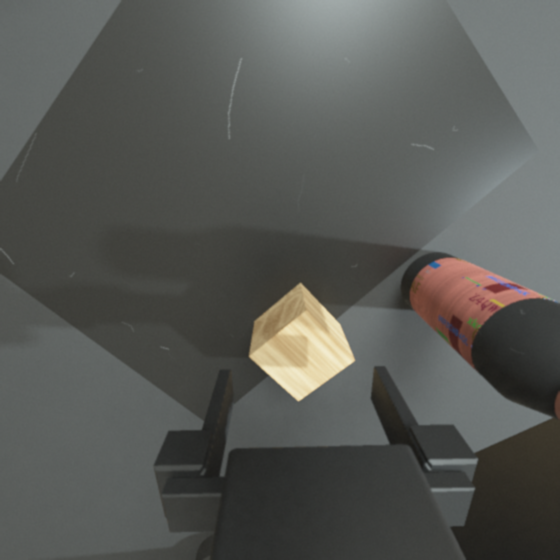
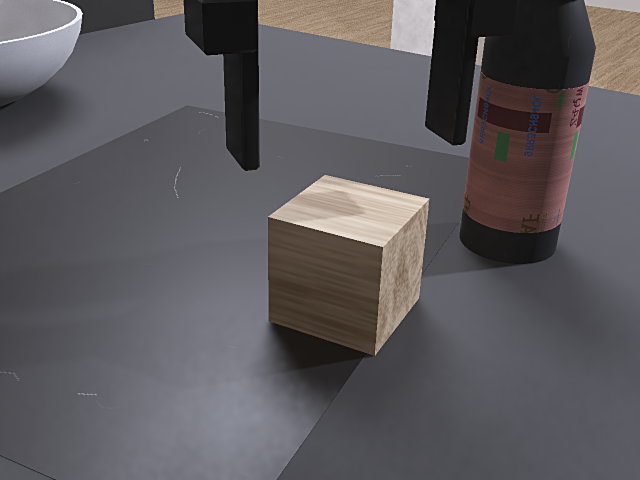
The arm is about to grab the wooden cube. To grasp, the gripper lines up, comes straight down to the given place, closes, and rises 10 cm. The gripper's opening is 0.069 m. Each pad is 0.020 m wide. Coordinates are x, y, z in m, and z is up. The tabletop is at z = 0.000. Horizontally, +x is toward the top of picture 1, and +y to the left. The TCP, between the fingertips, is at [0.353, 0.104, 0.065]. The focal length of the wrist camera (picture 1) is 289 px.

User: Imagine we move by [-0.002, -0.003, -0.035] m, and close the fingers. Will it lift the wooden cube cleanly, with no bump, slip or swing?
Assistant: Yes.
